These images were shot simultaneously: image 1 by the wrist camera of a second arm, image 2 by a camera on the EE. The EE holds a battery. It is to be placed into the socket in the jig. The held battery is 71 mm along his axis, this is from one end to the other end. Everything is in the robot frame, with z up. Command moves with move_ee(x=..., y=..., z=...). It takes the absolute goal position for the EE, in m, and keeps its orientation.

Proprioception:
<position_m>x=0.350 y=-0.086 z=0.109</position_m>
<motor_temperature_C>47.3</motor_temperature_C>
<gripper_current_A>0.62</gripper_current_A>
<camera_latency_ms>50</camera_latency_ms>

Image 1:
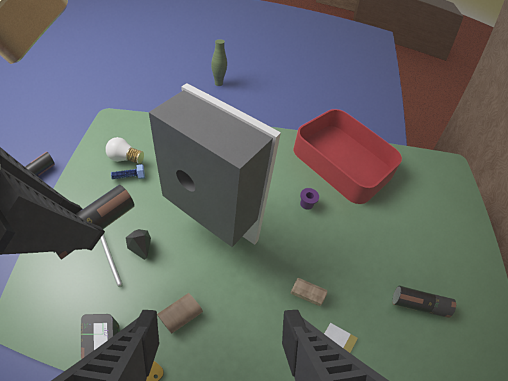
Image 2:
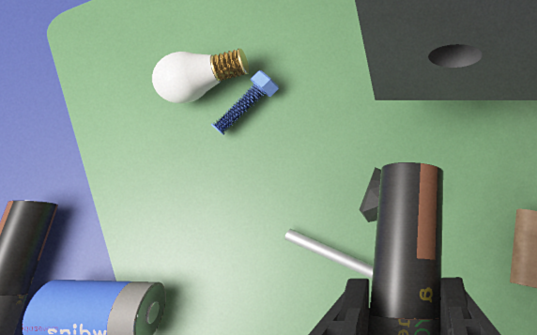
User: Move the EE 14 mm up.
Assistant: move_ee(x=0.350, y=-0.086, z=0.123)
